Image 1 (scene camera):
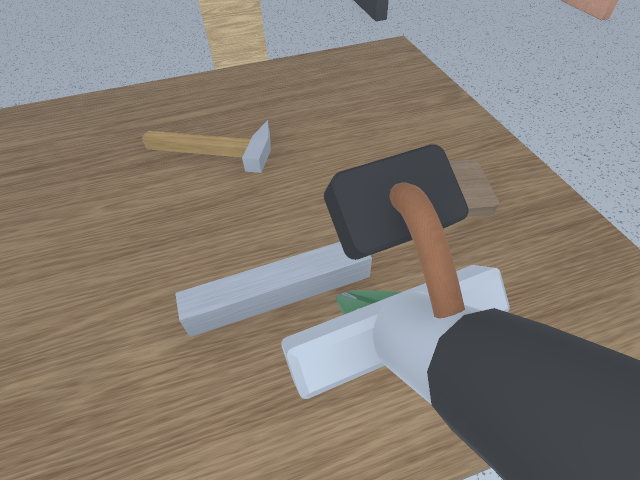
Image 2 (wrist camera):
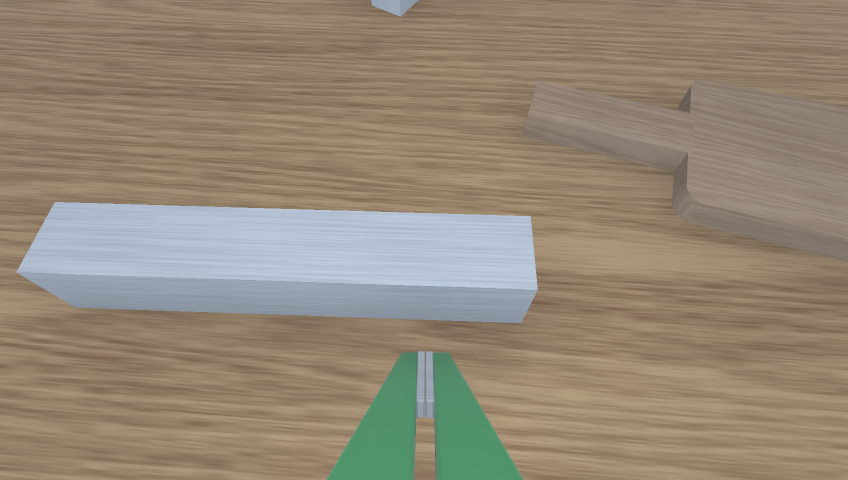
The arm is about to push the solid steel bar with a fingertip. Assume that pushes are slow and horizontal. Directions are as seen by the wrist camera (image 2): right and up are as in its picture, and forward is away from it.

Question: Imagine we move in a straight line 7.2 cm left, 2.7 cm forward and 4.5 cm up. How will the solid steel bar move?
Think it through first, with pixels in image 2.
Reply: The push goes from (425, 358) to (244, 227).
In image 2, it goes mostly left.
The center of mass is at (293, 263).
The push's line passes through the center of mass.
Pushing left, through the center of mass, slides it with almost no turn.
Answer: It slides along with almost no turn.
